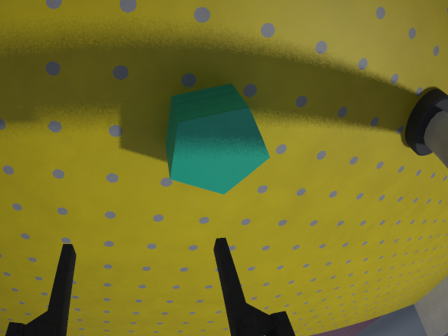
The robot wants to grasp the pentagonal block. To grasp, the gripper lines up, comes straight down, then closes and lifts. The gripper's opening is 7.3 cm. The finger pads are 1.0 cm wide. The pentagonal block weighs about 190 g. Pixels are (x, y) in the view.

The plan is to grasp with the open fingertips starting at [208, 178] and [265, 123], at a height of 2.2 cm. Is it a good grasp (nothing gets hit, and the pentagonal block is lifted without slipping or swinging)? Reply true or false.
true
